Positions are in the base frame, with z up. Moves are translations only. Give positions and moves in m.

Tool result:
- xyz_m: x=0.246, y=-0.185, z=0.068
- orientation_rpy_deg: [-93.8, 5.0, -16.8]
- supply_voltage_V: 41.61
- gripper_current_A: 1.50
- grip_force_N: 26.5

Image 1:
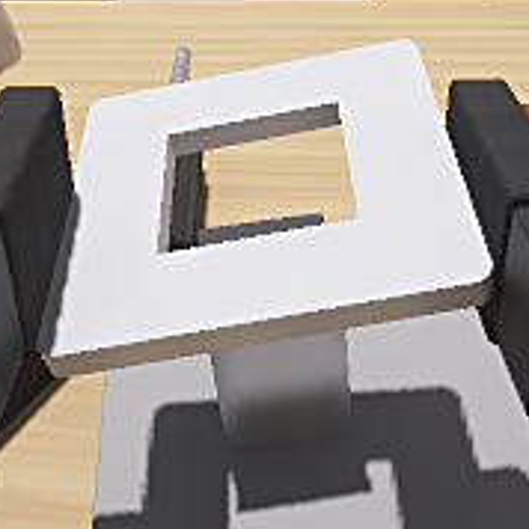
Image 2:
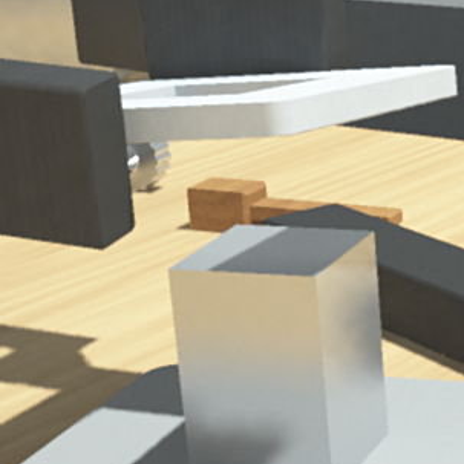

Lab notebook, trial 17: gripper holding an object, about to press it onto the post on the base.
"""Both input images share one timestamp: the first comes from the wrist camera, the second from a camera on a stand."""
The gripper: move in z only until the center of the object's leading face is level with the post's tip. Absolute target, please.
x=0.246, y=-0.185, z=0.047
